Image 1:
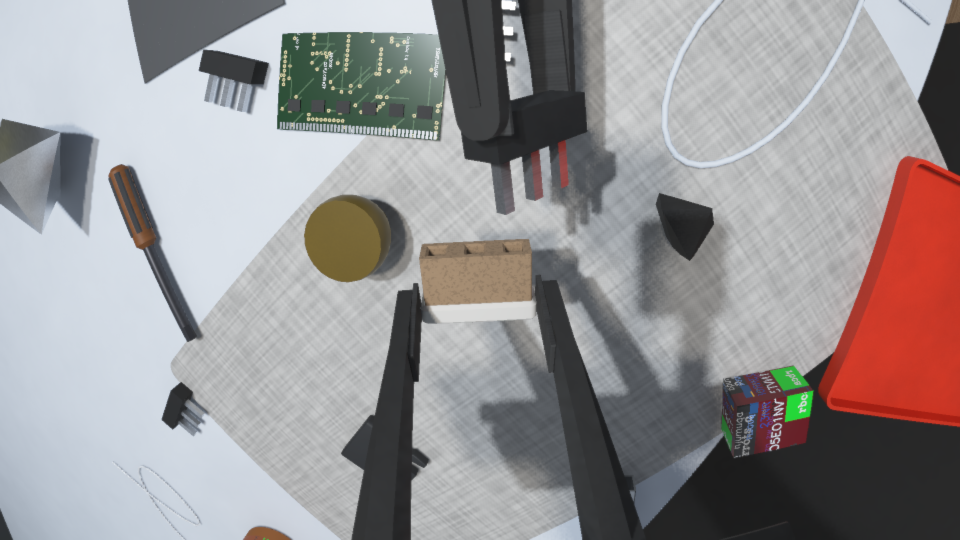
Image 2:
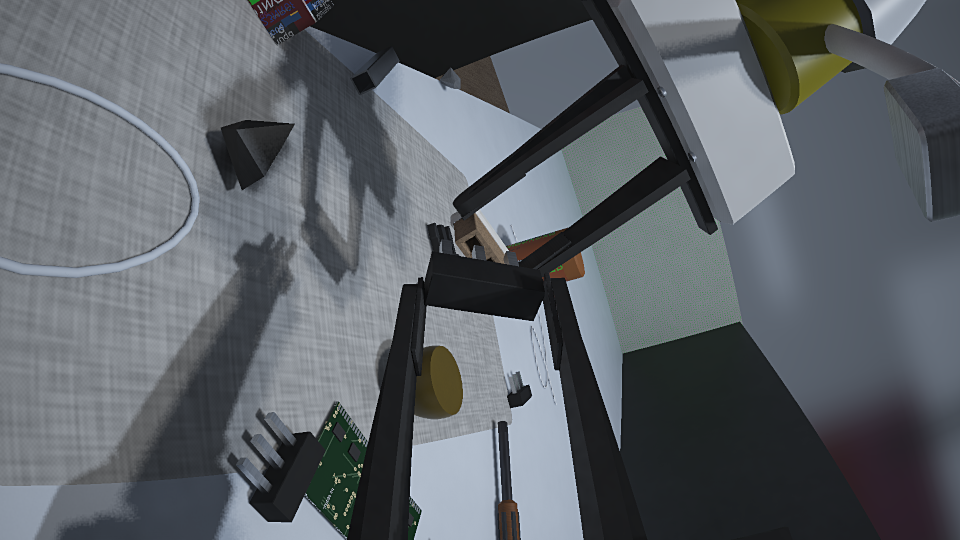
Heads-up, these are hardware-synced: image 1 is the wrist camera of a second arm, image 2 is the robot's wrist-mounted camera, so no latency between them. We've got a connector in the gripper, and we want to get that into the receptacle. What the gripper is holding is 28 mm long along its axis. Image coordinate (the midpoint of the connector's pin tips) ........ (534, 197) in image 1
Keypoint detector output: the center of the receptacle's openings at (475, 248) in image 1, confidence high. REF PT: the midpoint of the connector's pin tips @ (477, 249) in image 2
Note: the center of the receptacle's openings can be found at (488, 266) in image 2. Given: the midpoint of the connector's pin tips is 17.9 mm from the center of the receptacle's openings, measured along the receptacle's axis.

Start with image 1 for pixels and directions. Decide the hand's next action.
Swing the connector's back end 4 degrees right, pivoting on its leading end. Roll it 43 degrees clockwise, as seen from its back end. Move the connector 18.2 mm left and 3.9 mm away from the camera. Then slide it straight in.
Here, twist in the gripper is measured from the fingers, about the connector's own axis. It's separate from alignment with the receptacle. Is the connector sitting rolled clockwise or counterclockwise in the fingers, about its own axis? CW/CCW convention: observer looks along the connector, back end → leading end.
clockwise
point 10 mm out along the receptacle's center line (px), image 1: (473, 219)
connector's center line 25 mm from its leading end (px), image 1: (526, 112)
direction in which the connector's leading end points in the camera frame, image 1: [0.12, 0.88, 0.46]
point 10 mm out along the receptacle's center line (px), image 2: (490, 279)
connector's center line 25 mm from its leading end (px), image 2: (484, 292)
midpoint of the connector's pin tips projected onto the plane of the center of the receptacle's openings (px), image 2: (474, 228)
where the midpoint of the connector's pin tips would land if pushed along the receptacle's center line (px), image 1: (534, 252)
